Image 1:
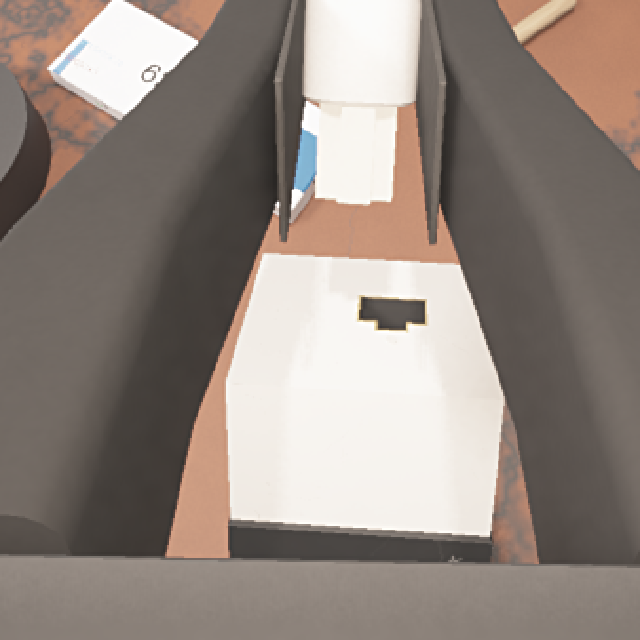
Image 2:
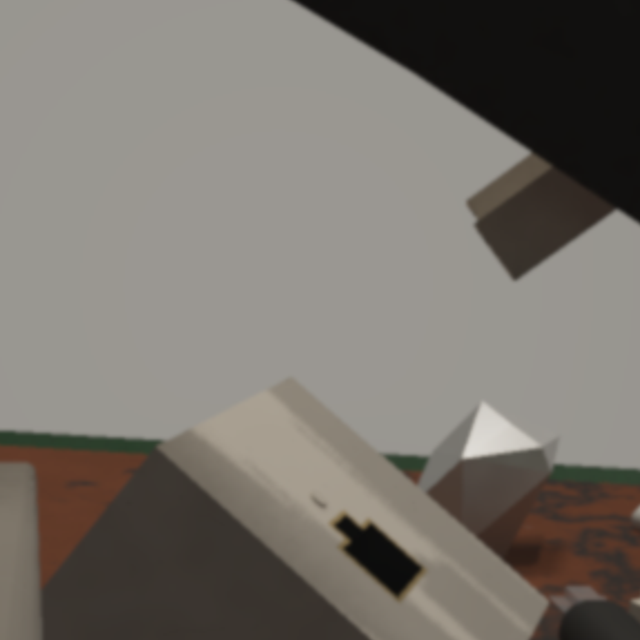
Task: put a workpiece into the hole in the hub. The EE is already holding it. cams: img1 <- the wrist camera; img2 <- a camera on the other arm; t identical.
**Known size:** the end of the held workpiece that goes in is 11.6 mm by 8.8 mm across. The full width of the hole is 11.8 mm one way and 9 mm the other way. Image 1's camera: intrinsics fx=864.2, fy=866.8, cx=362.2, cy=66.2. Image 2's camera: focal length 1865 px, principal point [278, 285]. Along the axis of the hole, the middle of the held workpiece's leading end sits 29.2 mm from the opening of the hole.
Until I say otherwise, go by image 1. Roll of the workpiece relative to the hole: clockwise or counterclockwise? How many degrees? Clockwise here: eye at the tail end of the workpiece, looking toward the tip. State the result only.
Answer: counterclockwise, 3.0°

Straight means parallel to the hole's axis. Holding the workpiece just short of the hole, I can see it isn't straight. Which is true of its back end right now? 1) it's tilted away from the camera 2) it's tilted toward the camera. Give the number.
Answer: 1

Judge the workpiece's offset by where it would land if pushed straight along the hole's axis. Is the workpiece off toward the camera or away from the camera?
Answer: toward the camera

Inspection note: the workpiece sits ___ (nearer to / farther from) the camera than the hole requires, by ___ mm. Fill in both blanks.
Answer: Nearer to, 10.8 mm

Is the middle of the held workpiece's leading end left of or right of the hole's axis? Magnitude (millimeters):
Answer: left, 7.2 mm
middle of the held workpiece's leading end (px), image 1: [353, 194]
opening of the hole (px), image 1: [392, 310]
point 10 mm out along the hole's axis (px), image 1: [394, 262]
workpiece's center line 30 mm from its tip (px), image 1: [363, 2]
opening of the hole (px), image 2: [383, 559]
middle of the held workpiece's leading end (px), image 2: [501, 246]
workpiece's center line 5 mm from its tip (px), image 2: [543, 215]
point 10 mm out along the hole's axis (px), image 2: [449, 482]
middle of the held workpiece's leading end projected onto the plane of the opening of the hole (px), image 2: [316, 469]
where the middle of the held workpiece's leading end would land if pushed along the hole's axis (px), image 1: [349, 348]
